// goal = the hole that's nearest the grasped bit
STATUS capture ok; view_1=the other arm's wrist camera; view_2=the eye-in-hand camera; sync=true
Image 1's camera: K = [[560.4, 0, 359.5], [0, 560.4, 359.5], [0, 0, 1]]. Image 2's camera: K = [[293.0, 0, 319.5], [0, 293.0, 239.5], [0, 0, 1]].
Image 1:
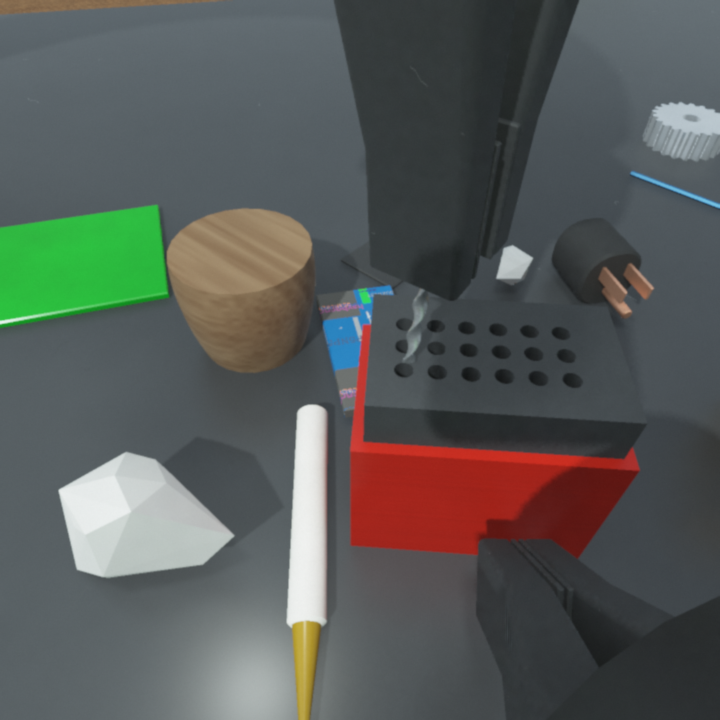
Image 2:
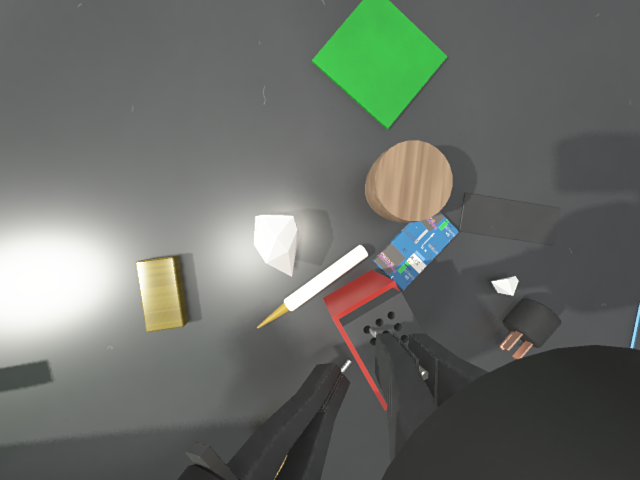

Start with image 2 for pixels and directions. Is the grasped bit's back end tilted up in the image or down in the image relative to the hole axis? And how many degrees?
Down, 1°

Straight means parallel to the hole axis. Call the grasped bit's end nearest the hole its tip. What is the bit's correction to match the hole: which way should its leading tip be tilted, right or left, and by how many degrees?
Right, 8 degrees

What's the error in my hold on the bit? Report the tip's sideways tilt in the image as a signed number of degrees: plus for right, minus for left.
-8°

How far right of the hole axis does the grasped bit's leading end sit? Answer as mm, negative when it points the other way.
2

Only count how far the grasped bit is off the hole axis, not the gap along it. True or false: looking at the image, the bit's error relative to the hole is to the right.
True
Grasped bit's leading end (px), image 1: (408, 361)
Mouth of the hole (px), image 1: (403, 370)
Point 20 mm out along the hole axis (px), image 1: (409, 311)
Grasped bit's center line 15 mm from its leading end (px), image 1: (418, 313)
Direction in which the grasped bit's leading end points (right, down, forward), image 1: [-0.10, 0.76, 0.65]
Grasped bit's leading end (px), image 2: (371, 330)
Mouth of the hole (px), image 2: (367, 329)
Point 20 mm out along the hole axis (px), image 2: (377, 342)
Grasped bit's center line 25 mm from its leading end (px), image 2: (391, 347)
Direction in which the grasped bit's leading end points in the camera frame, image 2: [-0.24, -0.04, 0.97]
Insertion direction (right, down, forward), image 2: [-0.10, -0.03, 0.99]
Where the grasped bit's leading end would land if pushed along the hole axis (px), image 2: (370, 329)
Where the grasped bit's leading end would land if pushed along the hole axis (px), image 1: (408, 365)

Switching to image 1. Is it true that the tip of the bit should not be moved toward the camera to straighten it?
Yes

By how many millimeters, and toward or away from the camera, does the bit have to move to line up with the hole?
2 mm toward the camera.

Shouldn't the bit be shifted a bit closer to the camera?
Yes
